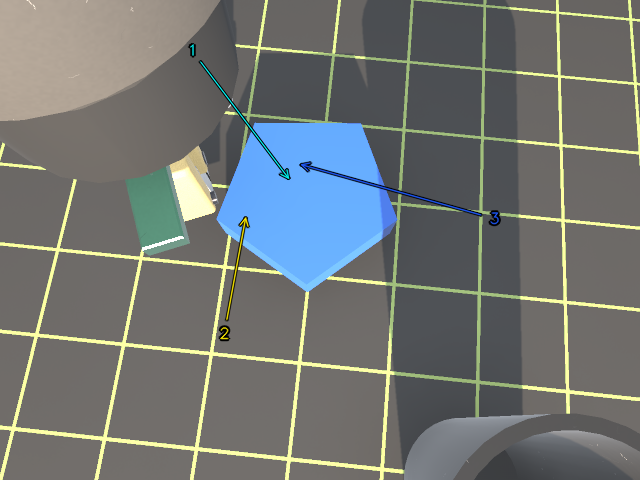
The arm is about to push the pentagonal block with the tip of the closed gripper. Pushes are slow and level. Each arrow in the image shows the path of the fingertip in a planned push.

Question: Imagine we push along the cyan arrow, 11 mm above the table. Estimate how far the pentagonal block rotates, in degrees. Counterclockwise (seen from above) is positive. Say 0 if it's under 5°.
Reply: 0

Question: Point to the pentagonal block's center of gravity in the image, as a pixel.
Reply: [307, 200]
